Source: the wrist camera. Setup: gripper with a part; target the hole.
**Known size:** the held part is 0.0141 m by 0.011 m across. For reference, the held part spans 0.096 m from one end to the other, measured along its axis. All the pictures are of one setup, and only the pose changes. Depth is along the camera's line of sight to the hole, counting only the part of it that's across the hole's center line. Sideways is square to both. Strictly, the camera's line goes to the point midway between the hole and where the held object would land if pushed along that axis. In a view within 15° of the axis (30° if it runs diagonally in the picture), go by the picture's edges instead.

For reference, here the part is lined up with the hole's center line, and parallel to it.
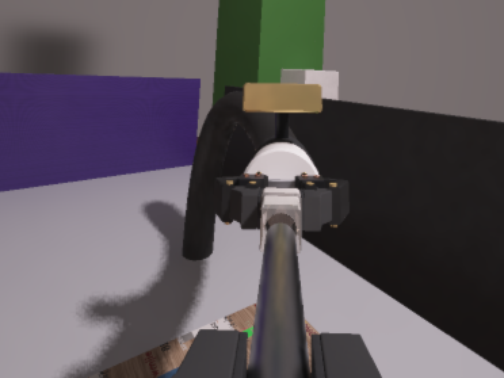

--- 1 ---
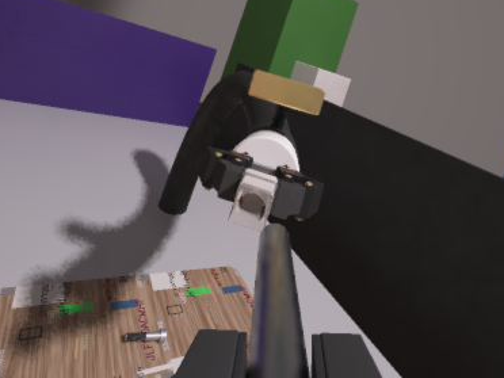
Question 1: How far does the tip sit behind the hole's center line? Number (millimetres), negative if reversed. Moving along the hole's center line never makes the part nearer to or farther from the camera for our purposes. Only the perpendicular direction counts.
1.7
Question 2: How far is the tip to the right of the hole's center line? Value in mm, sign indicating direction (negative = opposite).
14.7
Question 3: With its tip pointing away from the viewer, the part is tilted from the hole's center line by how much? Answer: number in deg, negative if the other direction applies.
2.4
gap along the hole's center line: 28.9 mm

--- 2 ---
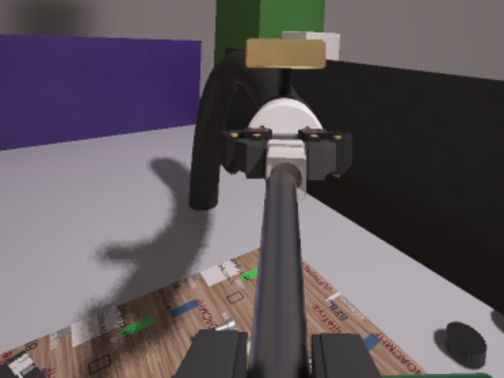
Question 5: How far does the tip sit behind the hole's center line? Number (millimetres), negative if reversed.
-1.1
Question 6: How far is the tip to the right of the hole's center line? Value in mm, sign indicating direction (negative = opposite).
-2.3
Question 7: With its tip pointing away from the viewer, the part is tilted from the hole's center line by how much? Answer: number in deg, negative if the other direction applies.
-11.6
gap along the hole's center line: 11.7 mm

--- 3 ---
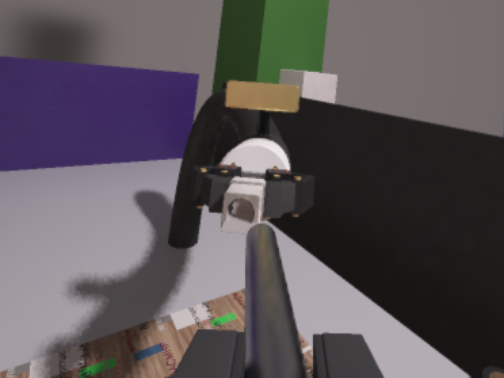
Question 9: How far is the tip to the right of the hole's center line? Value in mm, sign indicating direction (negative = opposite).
13.6
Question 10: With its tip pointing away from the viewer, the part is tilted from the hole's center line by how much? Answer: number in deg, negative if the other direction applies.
1.8
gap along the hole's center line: 30.0 mm

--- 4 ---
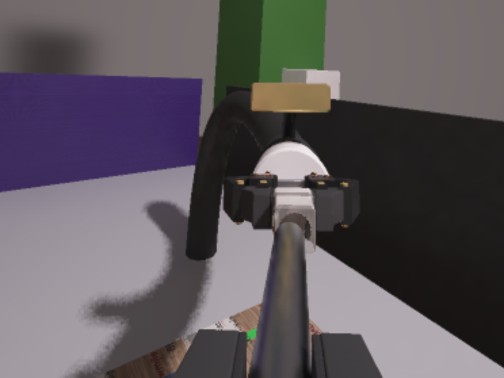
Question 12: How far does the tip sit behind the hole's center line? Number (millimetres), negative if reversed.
-0.3
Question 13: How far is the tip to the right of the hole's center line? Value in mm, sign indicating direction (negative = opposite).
-2.9
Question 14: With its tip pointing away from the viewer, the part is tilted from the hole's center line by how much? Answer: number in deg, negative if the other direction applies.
-0.1
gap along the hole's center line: 10.0 mm

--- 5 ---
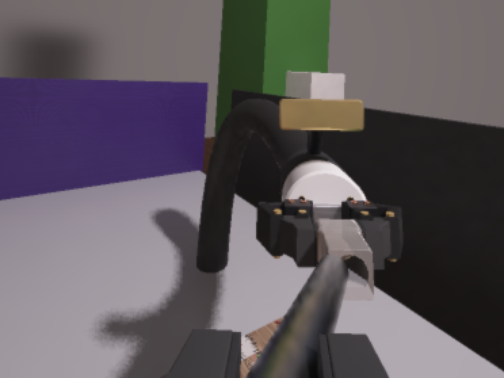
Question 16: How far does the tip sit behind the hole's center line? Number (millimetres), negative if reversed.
-4.5
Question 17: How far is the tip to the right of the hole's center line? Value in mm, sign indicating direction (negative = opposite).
-7.1
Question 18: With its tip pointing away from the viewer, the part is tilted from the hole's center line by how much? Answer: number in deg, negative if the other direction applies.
13.9
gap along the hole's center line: 2.1 mm

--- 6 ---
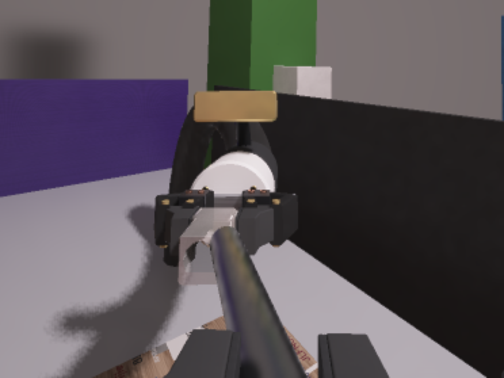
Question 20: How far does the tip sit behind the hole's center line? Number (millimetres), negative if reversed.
-12.5
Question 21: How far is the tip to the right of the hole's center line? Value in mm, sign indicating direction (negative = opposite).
6.4
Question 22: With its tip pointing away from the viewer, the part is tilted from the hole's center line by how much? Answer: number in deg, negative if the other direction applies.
8.7
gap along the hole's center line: 2.0 mm

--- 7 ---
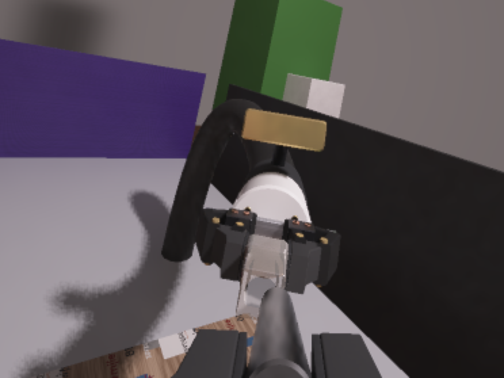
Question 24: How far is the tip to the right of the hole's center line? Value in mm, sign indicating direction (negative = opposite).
7.3
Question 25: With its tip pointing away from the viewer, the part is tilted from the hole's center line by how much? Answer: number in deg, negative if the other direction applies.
18.8
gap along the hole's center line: 7.8 mm
